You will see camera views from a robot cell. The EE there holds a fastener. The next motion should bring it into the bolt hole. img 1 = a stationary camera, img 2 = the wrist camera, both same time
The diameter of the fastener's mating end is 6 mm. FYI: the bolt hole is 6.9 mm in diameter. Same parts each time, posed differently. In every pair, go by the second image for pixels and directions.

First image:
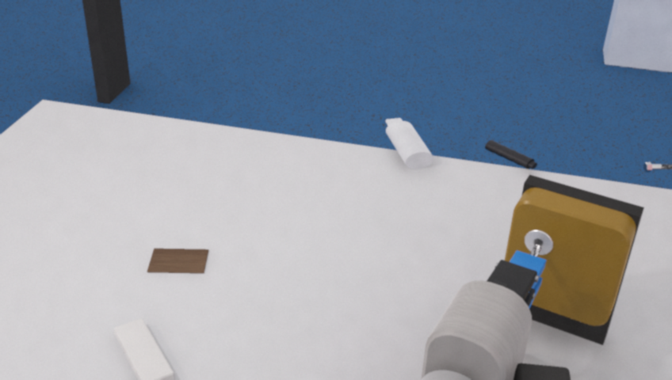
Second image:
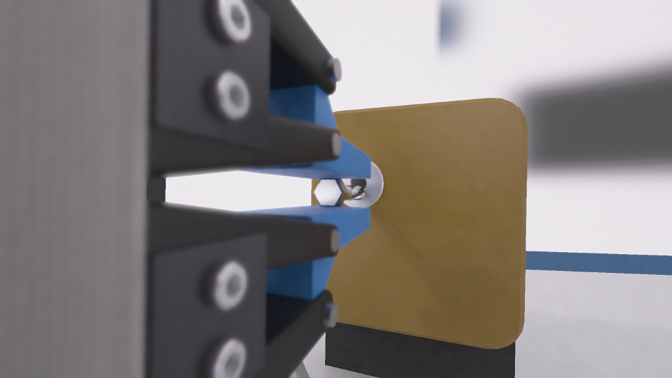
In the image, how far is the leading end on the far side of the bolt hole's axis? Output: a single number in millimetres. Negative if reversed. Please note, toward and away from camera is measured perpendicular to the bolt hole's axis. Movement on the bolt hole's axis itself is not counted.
-0.4
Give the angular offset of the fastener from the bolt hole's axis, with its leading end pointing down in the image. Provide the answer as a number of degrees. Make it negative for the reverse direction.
0
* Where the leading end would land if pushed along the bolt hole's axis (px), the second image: (358, 192)

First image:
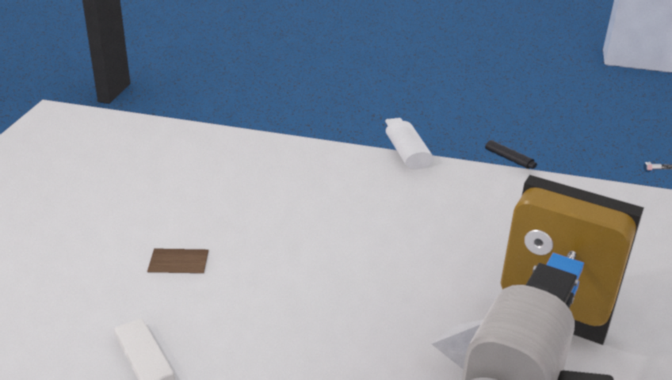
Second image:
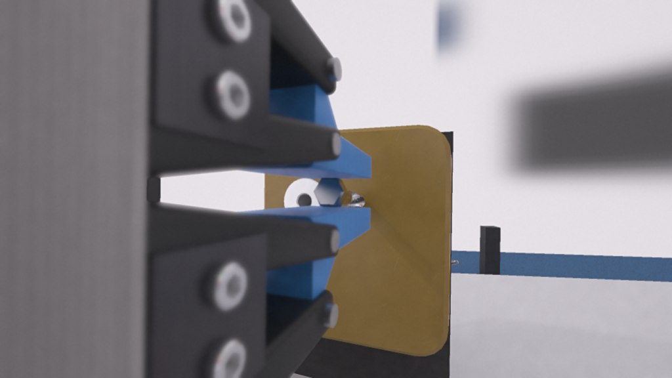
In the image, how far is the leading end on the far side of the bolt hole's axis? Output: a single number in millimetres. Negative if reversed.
-25.9
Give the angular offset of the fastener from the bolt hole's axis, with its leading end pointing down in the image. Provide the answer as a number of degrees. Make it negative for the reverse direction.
+7
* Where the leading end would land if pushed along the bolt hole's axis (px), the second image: (359, 201)

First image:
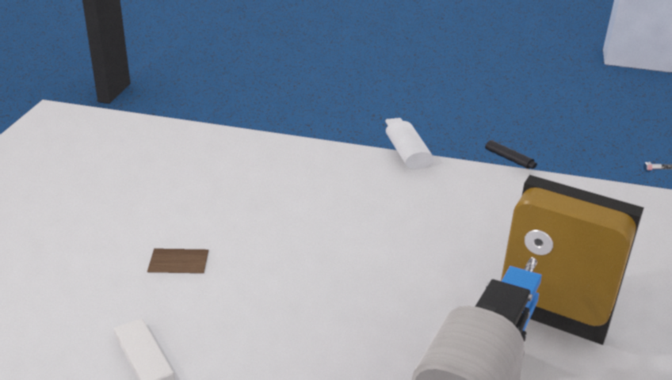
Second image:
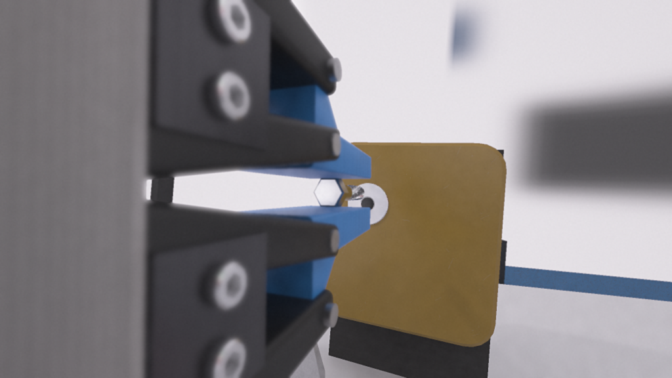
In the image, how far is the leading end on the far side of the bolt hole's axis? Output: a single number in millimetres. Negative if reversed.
-4.2
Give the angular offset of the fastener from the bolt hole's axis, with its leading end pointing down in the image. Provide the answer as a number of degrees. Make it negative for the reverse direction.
-2
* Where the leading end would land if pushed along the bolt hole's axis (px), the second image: (375, 195)

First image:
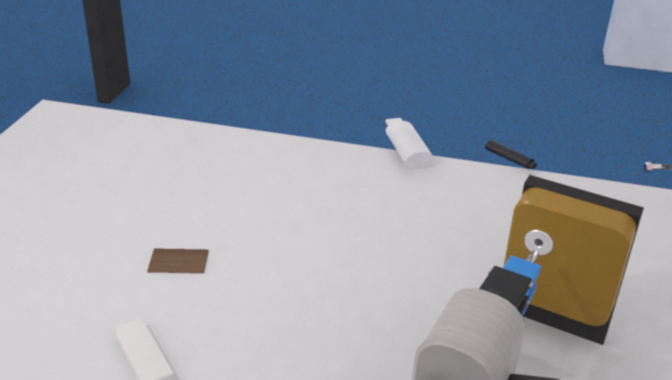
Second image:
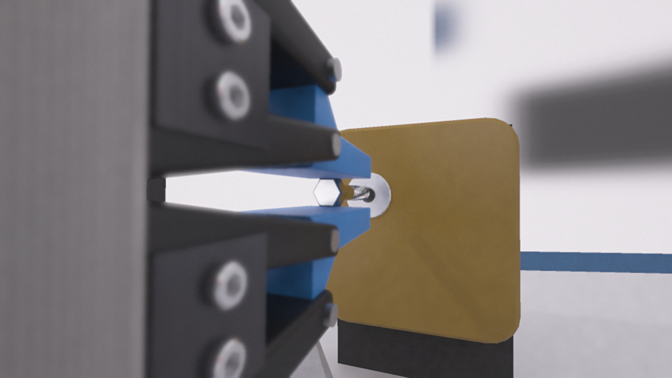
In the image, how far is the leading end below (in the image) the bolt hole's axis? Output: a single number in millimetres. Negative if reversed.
-1.0
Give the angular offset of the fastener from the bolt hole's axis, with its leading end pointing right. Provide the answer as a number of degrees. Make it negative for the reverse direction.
+5
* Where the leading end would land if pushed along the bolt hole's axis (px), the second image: (371, 193)

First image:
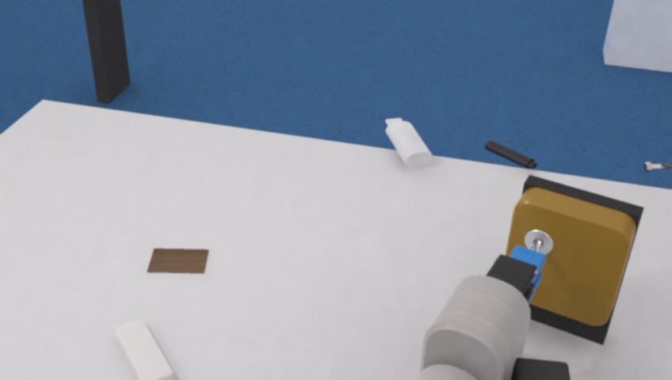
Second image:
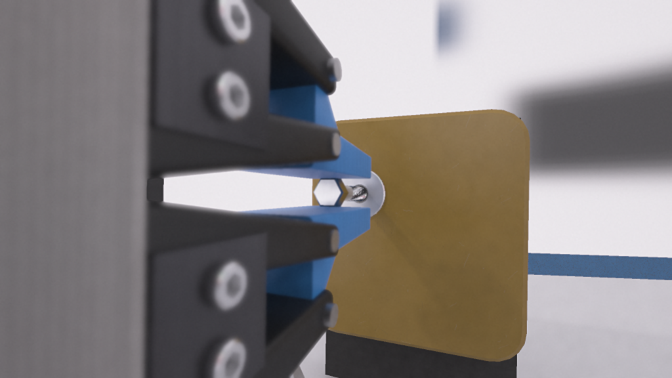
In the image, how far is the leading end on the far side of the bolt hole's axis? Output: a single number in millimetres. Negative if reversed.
-0.4
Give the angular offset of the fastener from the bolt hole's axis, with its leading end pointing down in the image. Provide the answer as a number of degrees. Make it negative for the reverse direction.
+1
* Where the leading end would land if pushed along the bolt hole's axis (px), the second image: (360, 193)

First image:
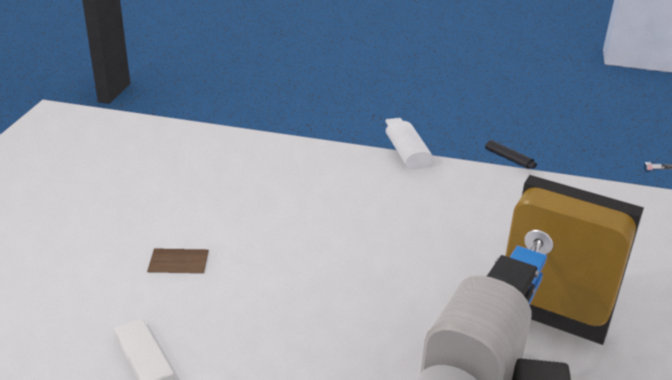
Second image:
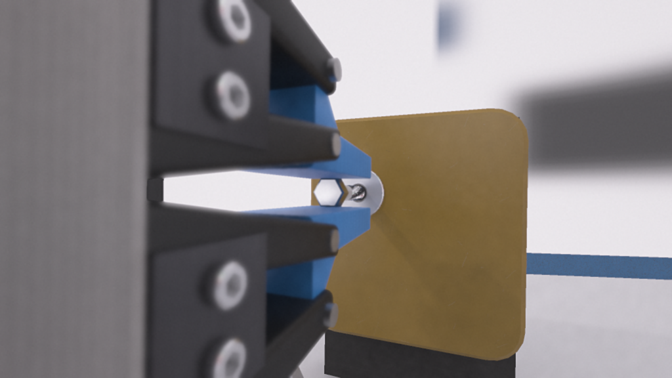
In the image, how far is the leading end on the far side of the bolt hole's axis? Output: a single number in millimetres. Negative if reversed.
0.0
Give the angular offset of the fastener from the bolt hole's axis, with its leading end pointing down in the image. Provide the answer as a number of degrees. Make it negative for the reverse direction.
0
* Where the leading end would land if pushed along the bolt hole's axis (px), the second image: (358, 192)
